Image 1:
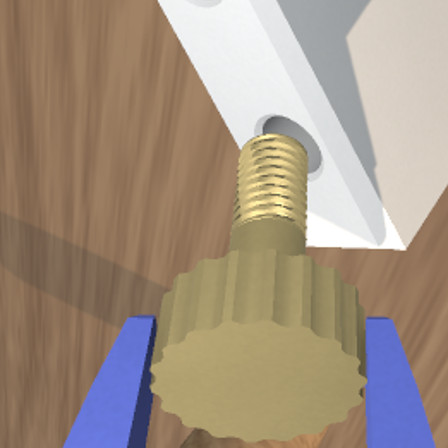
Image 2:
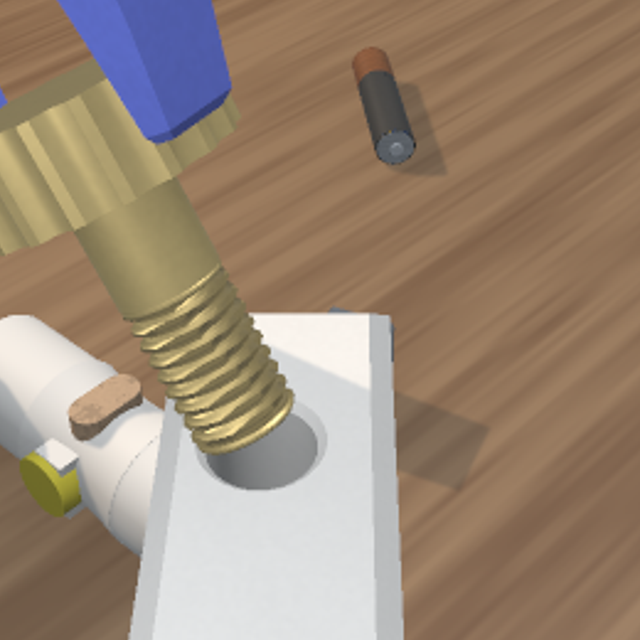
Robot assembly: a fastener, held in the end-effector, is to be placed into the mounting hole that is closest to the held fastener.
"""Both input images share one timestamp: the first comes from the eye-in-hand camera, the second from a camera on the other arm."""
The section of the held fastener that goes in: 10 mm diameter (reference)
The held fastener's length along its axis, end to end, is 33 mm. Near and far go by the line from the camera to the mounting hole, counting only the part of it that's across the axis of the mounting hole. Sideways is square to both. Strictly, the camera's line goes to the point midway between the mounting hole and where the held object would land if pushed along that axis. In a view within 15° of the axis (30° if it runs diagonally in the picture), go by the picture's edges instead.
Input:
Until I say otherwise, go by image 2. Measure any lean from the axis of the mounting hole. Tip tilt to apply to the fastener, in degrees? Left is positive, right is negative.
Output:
+24°
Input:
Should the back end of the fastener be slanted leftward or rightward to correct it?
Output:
It should be slanted rightward.
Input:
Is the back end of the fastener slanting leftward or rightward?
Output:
It slants leftward.
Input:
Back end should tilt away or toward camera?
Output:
toward
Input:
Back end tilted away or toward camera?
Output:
away
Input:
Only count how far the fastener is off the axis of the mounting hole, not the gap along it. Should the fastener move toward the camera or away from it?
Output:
away
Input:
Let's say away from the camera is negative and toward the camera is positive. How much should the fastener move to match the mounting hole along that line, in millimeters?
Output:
-1 mm
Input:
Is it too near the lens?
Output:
Yes
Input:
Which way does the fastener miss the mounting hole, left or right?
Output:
left
